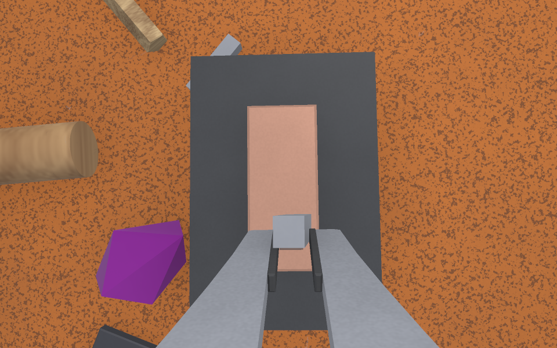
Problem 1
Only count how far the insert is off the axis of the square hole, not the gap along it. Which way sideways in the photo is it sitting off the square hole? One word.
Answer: right

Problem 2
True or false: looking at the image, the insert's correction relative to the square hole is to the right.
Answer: False

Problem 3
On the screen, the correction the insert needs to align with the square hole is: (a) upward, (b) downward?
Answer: (b) downward

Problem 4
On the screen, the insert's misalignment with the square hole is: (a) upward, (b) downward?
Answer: (a) upward

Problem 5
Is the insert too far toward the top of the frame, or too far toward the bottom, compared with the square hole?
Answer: Too far toward the top

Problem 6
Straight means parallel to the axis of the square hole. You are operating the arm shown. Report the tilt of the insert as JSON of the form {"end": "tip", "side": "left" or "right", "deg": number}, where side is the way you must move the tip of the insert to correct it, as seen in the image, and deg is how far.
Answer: {"end": "tip", "side": "left", "deg": 5}

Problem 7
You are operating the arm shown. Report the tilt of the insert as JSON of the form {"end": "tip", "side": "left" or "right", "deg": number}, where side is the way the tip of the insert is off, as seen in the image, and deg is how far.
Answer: {"end": "tip", "side": "right", "deg": 5}

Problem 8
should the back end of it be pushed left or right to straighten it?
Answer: right
